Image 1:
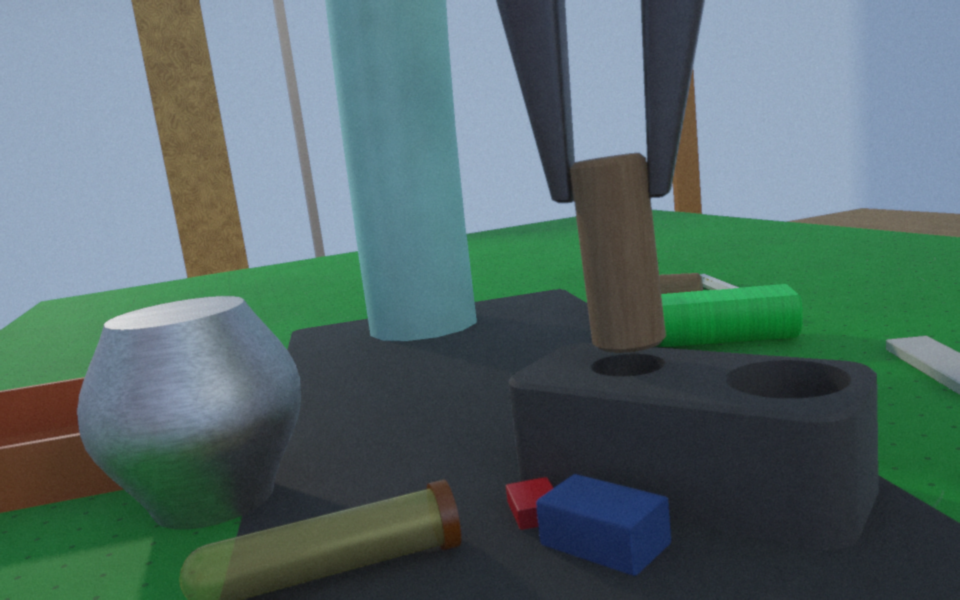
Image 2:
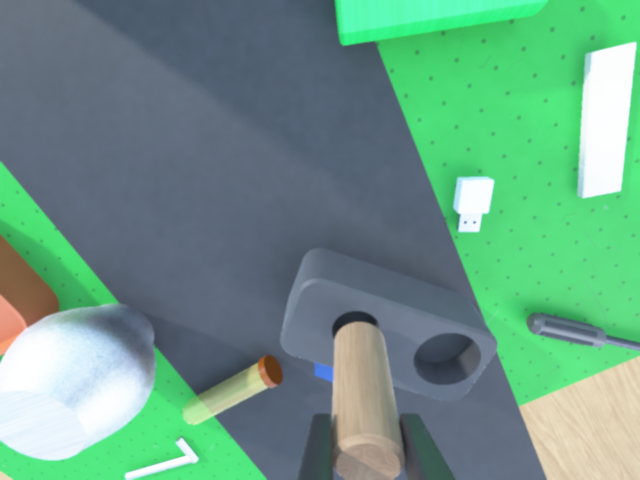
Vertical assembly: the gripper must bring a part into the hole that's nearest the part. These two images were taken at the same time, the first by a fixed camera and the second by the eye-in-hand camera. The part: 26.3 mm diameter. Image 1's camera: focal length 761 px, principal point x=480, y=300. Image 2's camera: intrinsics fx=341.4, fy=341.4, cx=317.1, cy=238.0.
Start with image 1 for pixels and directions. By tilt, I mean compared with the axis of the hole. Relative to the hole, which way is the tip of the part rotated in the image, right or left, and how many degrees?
Right, 2 degrees

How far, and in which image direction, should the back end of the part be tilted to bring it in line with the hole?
2° to the right

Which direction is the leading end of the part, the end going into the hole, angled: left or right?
right

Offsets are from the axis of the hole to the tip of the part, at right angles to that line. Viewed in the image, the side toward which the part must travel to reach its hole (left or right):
Left

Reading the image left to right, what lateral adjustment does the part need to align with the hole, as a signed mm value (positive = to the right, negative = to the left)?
-1.2 mm
